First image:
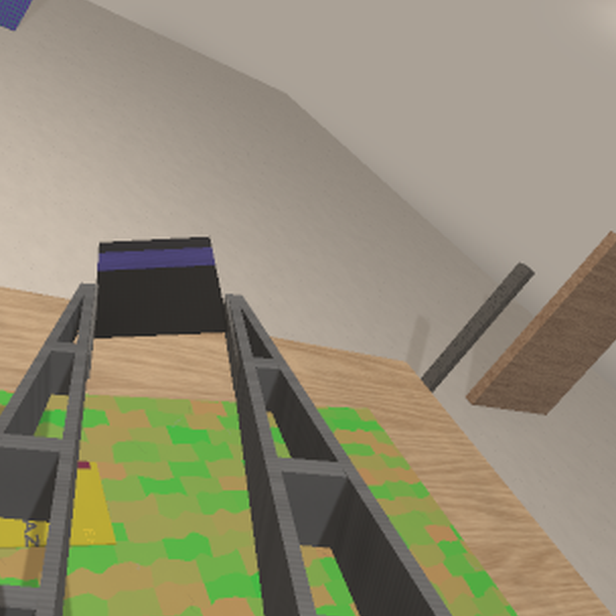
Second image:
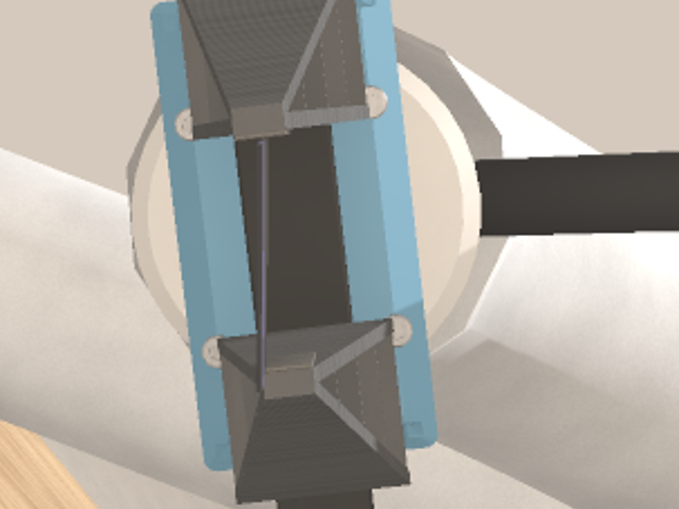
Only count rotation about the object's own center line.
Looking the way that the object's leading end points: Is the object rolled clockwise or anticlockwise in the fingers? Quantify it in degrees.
6.9 degrees anticlockwise
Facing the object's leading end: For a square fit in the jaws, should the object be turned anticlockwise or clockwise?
anticlockwise
